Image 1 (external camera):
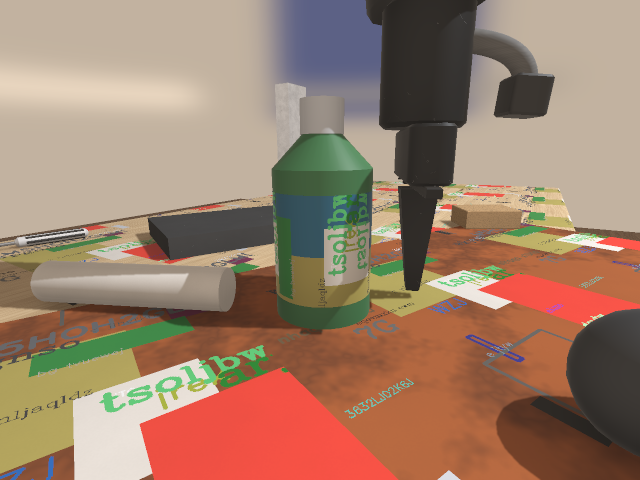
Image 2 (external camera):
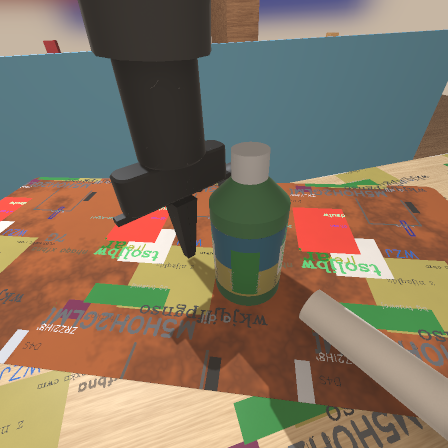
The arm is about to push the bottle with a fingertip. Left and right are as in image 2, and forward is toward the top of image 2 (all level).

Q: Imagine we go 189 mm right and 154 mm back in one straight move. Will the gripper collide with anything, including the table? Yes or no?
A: Yes
